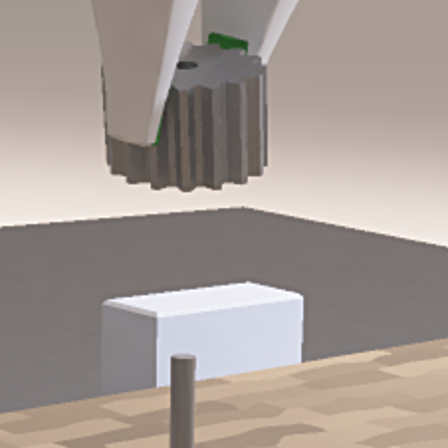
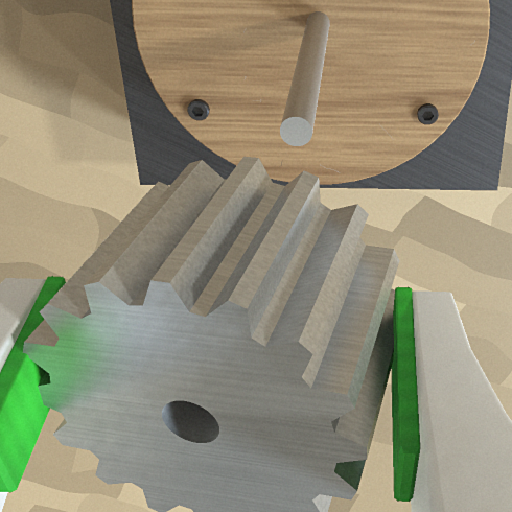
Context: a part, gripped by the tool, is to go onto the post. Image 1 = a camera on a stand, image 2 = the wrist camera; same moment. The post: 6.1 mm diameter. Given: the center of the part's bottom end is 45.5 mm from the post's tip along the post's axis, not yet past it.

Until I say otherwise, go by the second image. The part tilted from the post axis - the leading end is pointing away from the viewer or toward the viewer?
Toward
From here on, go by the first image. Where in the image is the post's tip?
(183, 356)
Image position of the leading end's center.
(187, 164)
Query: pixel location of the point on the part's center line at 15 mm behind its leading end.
(185, 100)
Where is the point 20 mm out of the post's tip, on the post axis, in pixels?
(185, 273)
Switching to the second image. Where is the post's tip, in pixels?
(296, 131)
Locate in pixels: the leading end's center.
(265, 282)
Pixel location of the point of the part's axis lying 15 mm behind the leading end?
(221, 365)
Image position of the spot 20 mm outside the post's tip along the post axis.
(285, 185)
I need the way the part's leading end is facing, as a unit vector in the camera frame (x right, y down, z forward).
[0.21, -0.53, 0.82]
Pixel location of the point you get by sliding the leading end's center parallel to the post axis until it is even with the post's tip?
(296, 131)
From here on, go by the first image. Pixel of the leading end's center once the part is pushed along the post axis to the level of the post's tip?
(183, 356)
